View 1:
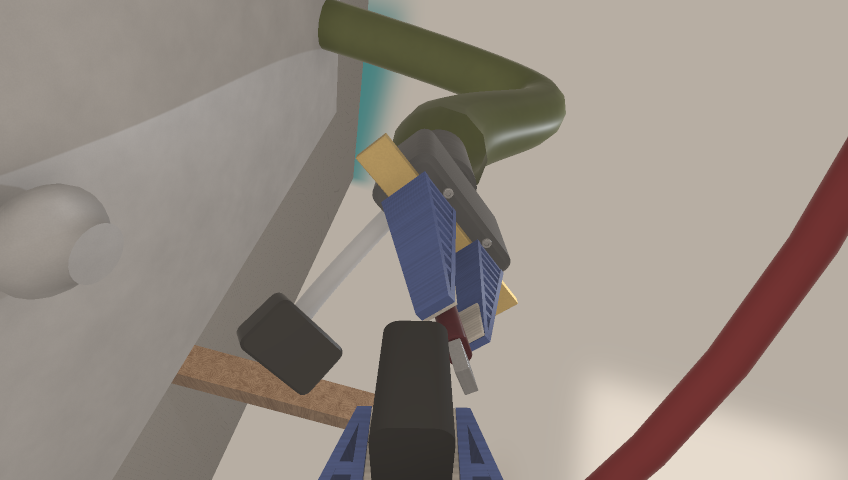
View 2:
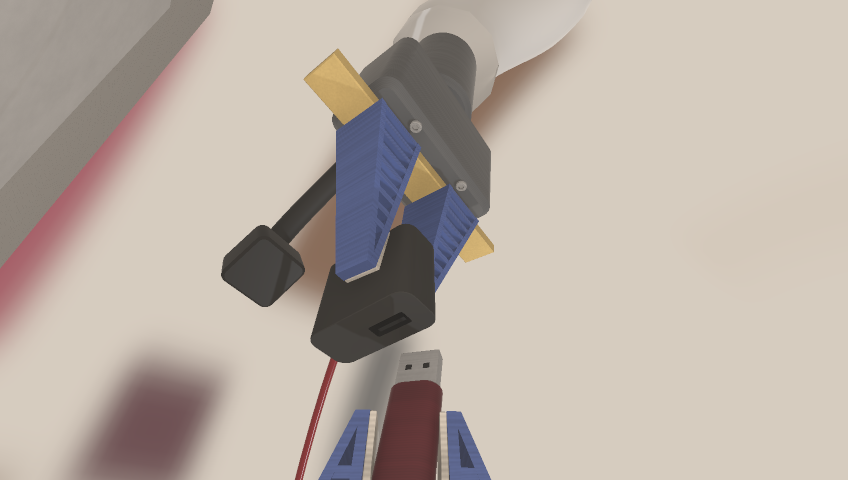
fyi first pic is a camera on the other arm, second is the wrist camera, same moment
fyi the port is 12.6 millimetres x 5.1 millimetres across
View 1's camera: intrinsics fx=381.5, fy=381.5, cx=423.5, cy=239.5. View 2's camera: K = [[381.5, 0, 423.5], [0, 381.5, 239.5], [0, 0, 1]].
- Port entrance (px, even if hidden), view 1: (418, 386)
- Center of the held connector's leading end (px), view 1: (467, 382)
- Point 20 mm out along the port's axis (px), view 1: (419, 337)
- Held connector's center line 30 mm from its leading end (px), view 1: (446, 314)
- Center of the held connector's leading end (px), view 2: (421, 355)
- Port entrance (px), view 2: (389, 324)
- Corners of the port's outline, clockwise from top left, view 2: (367, 328), (401, 311), (412, 321), (378, 337)
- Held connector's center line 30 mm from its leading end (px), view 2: (406, 456)
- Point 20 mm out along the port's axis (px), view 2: (383, 389)
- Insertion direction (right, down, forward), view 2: [0.00, -0.62, 0.78]
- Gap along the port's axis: 2.4 mm
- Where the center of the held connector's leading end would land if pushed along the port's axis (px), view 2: (421, 349)
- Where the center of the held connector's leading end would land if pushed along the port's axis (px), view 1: (467, 388)
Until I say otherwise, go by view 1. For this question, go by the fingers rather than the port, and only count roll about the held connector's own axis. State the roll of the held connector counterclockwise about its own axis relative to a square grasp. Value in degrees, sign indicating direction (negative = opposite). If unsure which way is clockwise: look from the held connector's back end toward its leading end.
18
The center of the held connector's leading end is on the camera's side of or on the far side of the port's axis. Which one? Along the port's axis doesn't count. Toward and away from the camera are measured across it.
Far side
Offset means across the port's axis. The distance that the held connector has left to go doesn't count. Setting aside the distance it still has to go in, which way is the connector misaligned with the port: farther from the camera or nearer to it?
Farther
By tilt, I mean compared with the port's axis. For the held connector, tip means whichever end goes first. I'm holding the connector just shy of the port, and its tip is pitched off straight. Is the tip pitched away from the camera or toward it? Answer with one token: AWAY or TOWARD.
AWAY
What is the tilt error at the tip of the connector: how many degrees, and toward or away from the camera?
2° away from the camera
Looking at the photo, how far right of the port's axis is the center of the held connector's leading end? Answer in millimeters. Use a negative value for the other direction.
14.6
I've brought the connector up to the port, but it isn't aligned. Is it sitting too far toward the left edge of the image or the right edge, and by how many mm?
The right edge, 14.6 mm
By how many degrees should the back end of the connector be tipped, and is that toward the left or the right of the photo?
9°, toward the right.
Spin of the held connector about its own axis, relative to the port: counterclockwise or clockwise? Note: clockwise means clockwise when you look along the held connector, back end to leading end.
Clockwise
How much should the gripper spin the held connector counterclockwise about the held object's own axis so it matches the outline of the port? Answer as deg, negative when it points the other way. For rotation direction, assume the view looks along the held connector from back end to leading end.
20
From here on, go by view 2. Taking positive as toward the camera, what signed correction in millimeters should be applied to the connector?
+11.0 mm
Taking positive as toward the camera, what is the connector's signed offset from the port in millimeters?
-11.0 mm
